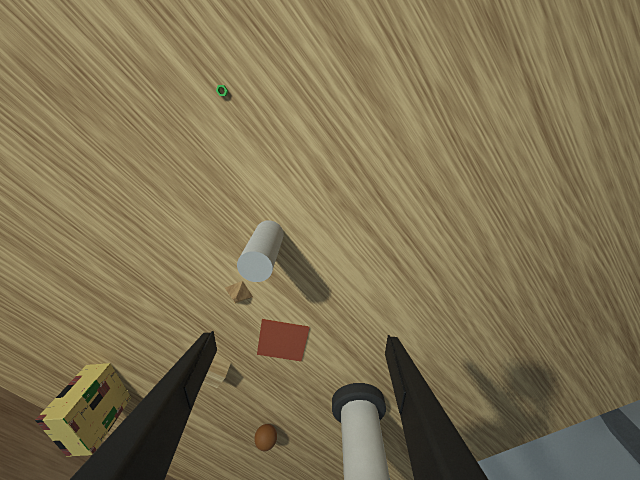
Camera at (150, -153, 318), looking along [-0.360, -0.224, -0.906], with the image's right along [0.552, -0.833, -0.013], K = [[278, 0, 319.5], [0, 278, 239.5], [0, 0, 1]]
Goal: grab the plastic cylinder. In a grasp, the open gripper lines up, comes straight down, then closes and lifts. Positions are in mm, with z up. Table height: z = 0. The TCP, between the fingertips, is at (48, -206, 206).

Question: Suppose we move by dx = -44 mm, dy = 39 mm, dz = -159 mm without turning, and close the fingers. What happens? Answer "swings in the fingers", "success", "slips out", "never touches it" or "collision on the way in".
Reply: success

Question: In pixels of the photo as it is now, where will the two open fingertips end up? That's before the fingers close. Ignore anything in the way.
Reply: (217, 240) and (302, 242)

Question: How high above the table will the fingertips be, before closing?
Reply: 46 mm
